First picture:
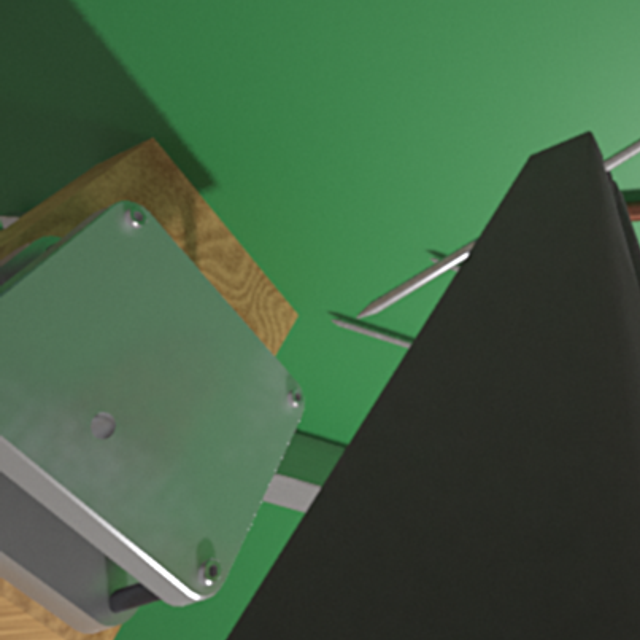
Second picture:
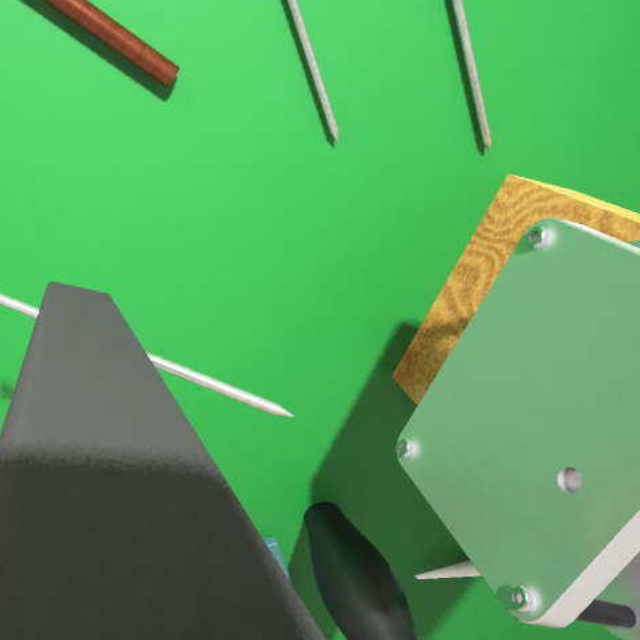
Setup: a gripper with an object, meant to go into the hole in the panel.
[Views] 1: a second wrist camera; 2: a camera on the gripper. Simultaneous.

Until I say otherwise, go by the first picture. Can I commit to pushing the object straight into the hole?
Not yet. Tilt the object's back end 11 degrees down in the image and 19 degrees toward the camera, pivoting on its tip. Shift the object 0.19 cm down in the image and 0.29 cm toward the camera. Then guide it straight in.
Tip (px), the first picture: [357, 317]
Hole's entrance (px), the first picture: [103, 425]
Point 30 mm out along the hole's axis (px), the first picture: [220, 380]
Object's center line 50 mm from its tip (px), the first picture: [575, 184]
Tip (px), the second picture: [293, 416]
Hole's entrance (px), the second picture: [569, 480]
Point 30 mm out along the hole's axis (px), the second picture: [439, 454]
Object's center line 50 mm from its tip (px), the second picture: [71, 327]
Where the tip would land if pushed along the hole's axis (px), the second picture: [556, 469]
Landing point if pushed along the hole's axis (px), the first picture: [113, 412]
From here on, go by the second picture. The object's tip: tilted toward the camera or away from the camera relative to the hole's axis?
Toward
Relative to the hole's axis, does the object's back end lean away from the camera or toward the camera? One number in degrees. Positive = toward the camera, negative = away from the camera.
-19
